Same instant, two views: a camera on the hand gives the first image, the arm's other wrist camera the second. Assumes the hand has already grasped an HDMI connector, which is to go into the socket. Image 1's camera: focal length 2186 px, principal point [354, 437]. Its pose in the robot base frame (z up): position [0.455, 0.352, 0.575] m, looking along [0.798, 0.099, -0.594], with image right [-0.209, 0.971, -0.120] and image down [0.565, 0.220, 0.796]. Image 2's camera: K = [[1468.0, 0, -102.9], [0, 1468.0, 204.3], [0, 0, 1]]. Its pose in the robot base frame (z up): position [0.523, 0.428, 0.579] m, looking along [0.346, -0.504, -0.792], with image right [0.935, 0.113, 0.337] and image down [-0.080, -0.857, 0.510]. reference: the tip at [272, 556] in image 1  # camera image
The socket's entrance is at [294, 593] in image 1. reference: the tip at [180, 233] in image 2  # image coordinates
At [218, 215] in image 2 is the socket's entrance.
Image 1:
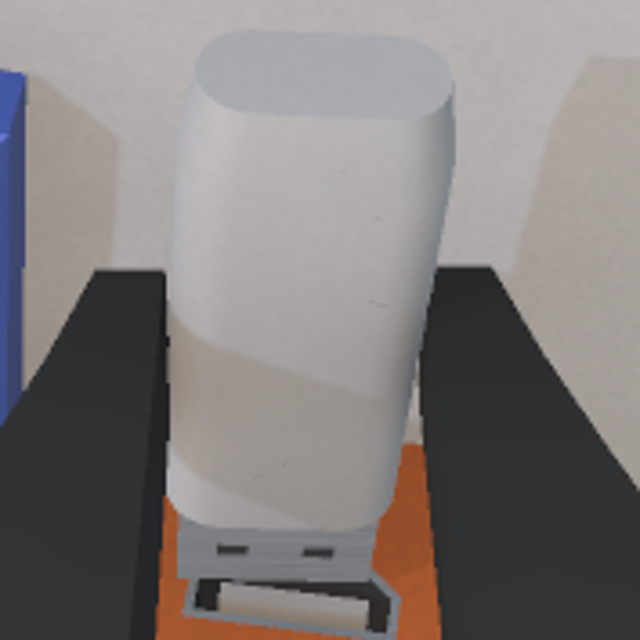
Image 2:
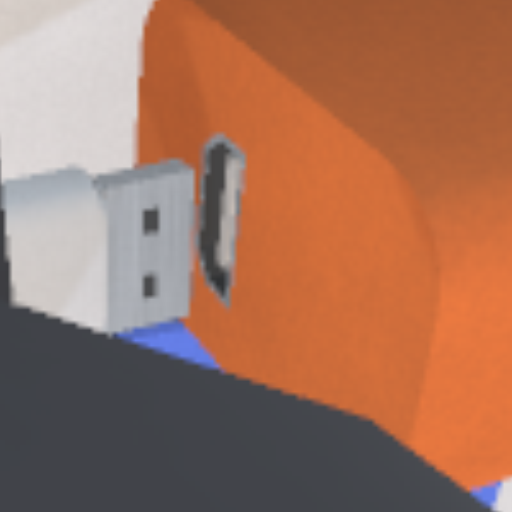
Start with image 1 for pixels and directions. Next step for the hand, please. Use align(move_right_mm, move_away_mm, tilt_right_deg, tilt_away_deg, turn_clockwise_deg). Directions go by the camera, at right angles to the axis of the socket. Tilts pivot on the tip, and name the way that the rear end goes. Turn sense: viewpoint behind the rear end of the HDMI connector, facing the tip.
align(1.8, -1.4, -2, 1, 8)
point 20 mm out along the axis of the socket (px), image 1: [302, 434]
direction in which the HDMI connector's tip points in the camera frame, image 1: [-0.09, 0.57, 0.82]
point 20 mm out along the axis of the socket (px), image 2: [4, 267]
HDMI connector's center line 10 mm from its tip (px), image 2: [77, 256]
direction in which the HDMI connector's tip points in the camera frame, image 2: [0.93, -0.19, 0.30]
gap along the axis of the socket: 2.8 mm
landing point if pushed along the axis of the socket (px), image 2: [209, 226]
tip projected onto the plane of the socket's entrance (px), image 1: [271, 576]
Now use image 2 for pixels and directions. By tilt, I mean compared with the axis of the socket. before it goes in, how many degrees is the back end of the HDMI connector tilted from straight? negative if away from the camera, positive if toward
+2°
